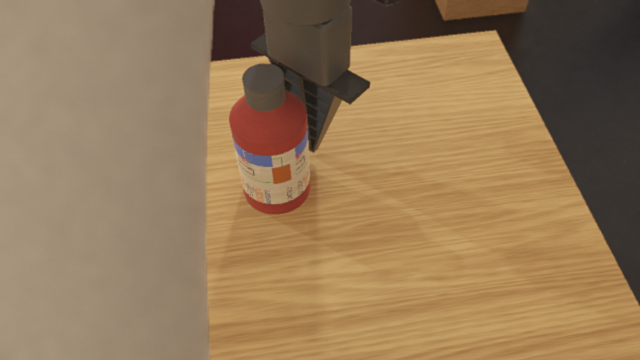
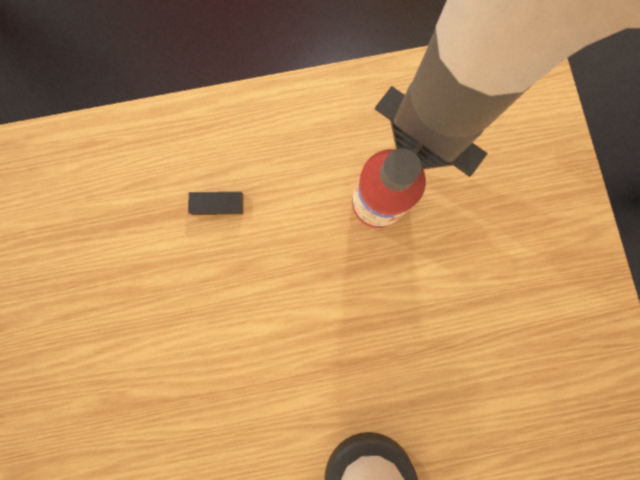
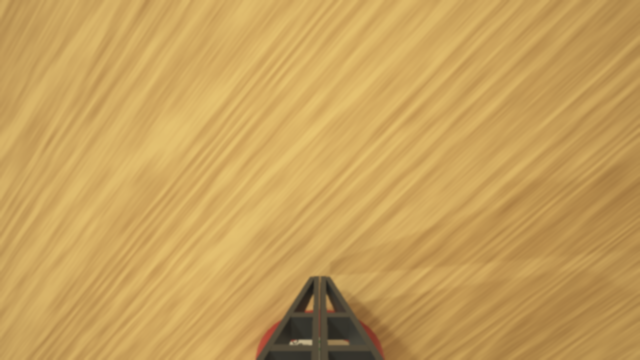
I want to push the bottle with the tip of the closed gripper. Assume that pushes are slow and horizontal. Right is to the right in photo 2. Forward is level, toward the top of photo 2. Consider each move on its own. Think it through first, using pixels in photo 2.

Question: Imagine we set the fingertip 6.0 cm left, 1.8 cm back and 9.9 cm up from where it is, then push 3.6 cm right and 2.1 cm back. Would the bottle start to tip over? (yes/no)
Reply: Center of mass: [385, 190]
Path: [357, 150] to [402, 176]
The push is 10.6 cm up, and the edge of the base is 2.8 cm past the center of mass.
Tipping takes table friction over about 0.3, and most tables have more.
Answer: yes

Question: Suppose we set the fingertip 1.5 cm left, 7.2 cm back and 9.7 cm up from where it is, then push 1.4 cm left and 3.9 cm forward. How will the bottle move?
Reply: Center of mass: [385, 190]
Path: [415, 217] to [395, 169]
The push is 10.4 cm up, and the edge of the base is 2.8 cm past the center of mass.
Tipping takes table friction over about 0.3, and most tables have more.
Answer: It starts to tip over.
